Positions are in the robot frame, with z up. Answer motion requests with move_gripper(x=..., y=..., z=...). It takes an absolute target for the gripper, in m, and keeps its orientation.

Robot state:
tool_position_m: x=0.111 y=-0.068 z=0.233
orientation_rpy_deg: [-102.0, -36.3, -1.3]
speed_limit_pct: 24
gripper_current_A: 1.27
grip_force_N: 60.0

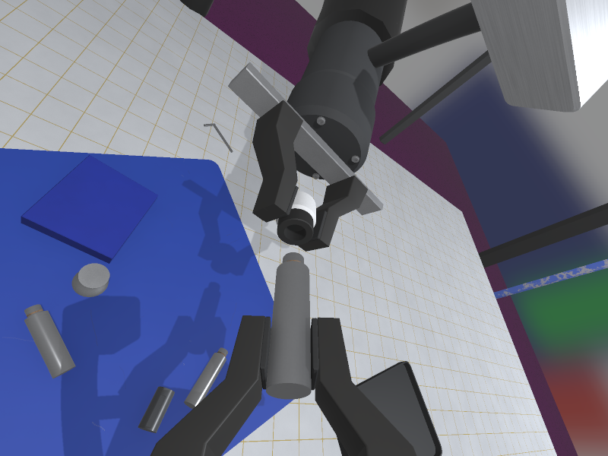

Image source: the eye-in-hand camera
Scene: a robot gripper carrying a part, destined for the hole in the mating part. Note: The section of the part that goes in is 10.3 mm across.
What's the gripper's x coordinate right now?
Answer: 0.111 m
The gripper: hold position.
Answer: move_gripper(x=0.111, y=-0.068, z=0.233)
